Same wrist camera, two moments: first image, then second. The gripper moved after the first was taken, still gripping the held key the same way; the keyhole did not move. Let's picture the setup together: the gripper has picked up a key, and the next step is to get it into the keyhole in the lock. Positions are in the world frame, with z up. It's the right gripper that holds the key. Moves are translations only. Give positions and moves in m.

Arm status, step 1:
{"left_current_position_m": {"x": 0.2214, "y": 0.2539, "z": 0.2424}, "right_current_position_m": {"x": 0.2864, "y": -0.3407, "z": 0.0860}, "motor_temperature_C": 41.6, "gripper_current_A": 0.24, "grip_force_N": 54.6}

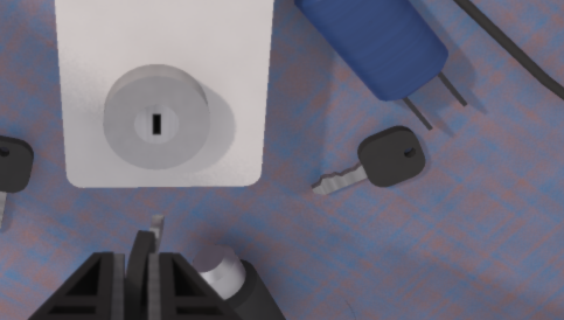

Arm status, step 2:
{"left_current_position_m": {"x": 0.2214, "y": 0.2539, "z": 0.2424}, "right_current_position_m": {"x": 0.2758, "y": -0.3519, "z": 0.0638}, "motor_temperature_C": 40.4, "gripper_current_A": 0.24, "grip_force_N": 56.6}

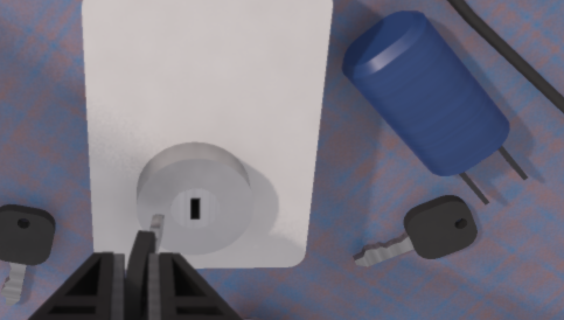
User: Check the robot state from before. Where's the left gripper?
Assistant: {"x": 0.2214, "y": 0.2539, "z": 0.2424}

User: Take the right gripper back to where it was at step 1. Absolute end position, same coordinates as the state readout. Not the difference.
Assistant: {"x": 0.2864, "y": -0.3407, "z": 0.0860}
